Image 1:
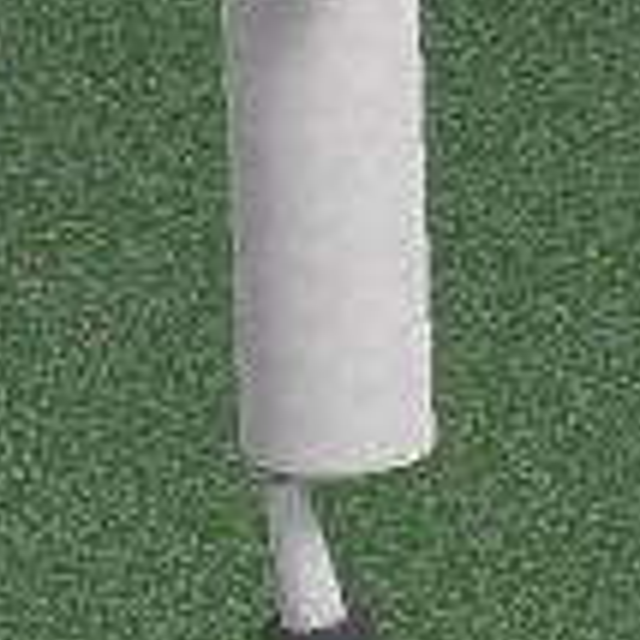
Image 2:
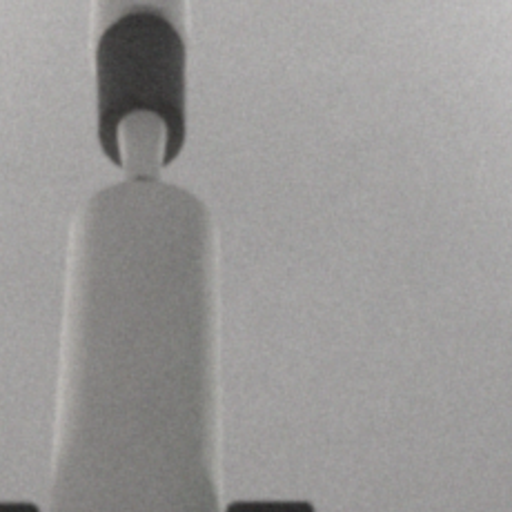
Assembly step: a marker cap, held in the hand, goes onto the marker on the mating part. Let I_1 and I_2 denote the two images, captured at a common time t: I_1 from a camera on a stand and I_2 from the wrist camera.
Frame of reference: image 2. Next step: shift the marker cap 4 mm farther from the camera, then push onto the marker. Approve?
No. That move goes the wrong way. Tilt the marker cap's tail end 10° closer to the camera, pivoting on its leading end. Move the marker cap 4 mm closer to the camera. Then push it straight on.
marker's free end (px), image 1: (283, 479)
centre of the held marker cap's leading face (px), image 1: (337, 449)
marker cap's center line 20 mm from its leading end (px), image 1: (327, 190)
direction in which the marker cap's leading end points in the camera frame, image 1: [0.03, 0.93, 0.37]
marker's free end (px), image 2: (142, 189)
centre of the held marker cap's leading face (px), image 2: (144, 238)
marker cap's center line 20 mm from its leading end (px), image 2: (139, 390)
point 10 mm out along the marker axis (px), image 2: (143, 246)
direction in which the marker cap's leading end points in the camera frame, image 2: [0.02, -0.81, 0.58]
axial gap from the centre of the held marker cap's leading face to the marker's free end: 1 mm
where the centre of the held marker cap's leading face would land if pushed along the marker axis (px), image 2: (143, 231)
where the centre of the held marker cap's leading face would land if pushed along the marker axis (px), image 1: (340, 466)
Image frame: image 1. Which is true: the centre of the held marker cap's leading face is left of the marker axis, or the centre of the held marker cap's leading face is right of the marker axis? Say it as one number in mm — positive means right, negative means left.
+4
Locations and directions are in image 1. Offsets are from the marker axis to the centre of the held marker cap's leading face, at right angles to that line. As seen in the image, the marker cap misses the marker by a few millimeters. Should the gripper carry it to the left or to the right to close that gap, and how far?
To the left, 4 mm
